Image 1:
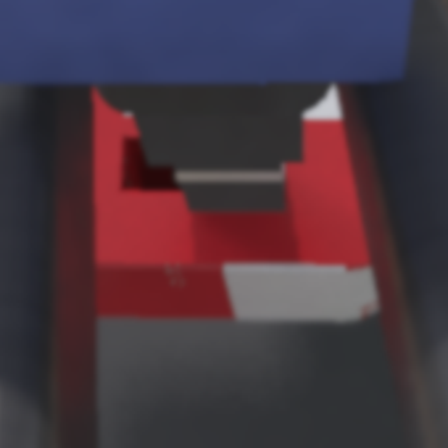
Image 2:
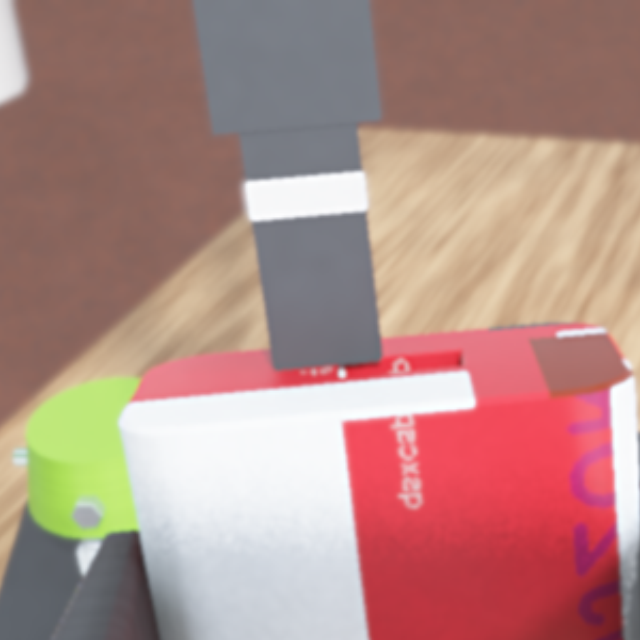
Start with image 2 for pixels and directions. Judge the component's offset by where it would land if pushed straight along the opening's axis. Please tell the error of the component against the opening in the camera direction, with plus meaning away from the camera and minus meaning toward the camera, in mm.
+2 mm
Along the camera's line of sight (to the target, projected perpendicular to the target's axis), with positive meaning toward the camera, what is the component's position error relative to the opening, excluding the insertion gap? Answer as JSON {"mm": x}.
{"mm": -2}
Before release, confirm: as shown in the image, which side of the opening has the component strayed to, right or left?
Left
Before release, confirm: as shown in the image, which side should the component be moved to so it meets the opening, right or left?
Right
